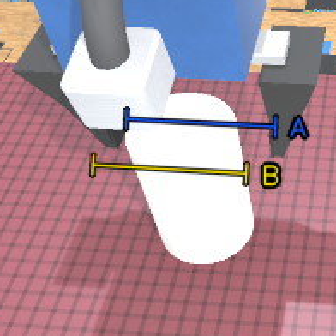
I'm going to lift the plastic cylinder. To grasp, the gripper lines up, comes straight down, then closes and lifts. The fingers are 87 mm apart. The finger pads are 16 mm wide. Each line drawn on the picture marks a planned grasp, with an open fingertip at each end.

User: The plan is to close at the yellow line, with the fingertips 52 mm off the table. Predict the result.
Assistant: It's held firmly, and lifts cleanly.
